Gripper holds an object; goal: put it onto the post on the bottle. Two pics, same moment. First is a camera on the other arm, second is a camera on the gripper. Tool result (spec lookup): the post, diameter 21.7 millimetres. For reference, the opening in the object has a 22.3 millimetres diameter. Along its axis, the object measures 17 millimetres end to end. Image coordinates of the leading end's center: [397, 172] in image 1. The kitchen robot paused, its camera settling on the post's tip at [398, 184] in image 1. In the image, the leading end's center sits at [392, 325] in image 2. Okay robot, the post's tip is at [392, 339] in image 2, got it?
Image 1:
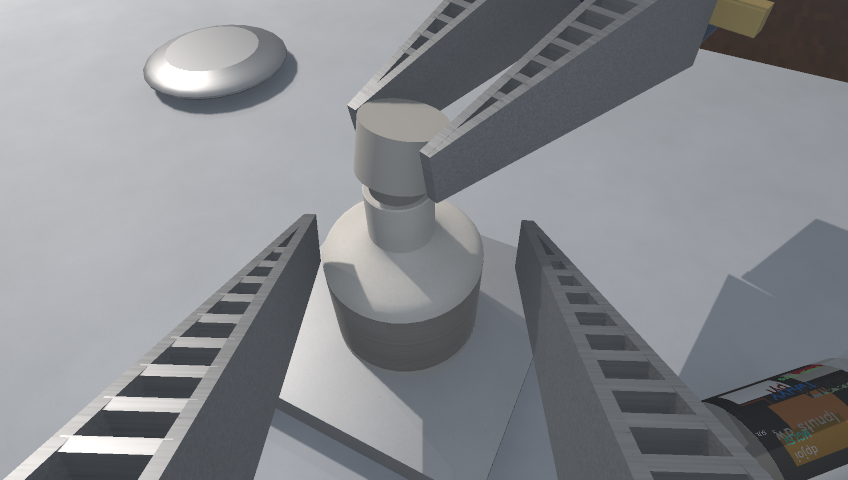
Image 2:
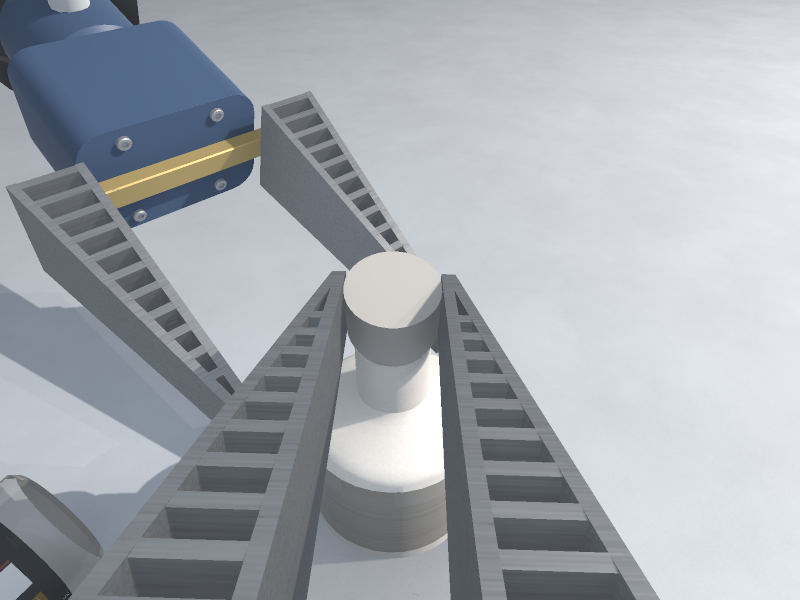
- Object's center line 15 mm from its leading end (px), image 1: [403, 124]
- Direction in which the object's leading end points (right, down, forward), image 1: [-0.14, 0.76, 0.63]
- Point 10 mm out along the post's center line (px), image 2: [392, 312]
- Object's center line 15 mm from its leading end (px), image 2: [392, 291]
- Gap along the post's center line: 5.1 mm
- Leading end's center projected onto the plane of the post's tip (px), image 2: [392, 339]
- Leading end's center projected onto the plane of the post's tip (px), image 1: [398, 185]
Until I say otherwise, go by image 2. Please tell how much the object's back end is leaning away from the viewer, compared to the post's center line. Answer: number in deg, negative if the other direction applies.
-13.2
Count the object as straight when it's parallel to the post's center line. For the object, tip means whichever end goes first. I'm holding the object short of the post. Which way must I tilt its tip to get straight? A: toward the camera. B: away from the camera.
A
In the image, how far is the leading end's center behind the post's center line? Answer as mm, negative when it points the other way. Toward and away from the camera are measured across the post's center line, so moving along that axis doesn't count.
+0.2
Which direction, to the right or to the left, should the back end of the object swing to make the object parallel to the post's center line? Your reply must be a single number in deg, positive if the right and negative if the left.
-0.2
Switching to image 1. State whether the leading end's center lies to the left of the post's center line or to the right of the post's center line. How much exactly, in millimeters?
Left, 0.1 mm
